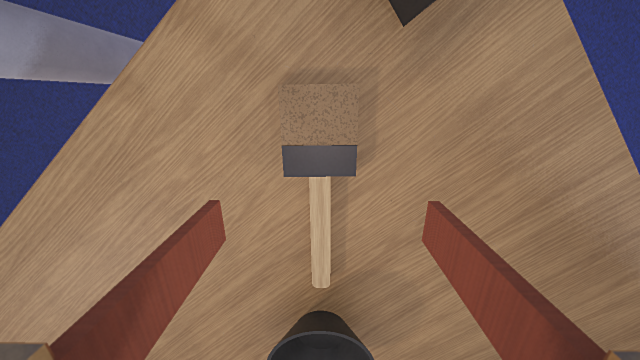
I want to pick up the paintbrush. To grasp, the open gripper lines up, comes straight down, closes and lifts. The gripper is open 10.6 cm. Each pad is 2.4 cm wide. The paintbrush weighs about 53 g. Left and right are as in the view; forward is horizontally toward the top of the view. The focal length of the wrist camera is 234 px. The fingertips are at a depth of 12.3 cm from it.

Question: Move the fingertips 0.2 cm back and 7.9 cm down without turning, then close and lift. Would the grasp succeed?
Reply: Yes

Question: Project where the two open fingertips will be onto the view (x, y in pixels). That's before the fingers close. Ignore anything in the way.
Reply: (261, 175) and (385, 175)
